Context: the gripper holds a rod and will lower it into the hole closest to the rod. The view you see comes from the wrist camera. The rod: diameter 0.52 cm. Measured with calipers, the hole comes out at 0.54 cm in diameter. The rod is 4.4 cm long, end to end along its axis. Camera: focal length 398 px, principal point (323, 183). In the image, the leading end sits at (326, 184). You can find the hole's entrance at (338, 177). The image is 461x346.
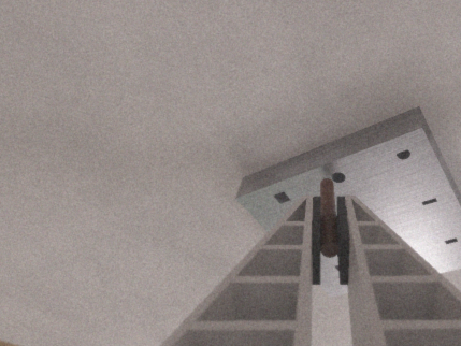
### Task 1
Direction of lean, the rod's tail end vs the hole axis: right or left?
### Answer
Right
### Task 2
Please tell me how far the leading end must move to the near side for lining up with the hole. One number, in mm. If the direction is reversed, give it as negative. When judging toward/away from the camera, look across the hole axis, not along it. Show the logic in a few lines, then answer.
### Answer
Leading end at (326, 184), hole at (338, 177)
Gap along the axis ≈ 2.9 mm
Pushed straight in, it lands at (327, 179)
Its miss has a component of 3.2 px to the far side
Scale that way ≈ 1.93 px/mm
Offset = 3.2 / 1.93 = 1.7 mm
Answer: 1.7
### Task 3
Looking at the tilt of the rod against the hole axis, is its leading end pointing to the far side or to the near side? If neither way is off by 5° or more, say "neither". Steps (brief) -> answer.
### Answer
If it were straight, the rod would be seen about 43° from end-on
It's seen about 24° from end-on
Its tail end leans 43 - 24 = 19° to the near side, so its leading end points to the far side
Answer: Far side
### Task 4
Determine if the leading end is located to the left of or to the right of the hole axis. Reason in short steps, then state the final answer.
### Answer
Leading end at (326, 184), hole at (338, 177)
Gap along the axis ≈ 2.9 mm
Pushed straight in, it lands at (327, 179)
Its miss has a component of 10.5 px left
Scale that way ≈ 2.62 px/mm
Offset = 10.5 / 2.62 = 4.0 mm
Answer: Left
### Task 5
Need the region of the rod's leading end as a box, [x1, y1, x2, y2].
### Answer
[320, 178, 333, 190]
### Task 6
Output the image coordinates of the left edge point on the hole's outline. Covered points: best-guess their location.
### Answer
(331, 176)
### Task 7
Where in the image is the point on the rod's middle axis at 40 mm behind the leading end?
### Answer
(329, 242)
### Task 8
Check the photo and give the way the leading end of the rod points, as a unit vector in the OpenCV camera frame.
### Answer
[-0.01, -0.41, 0.91]
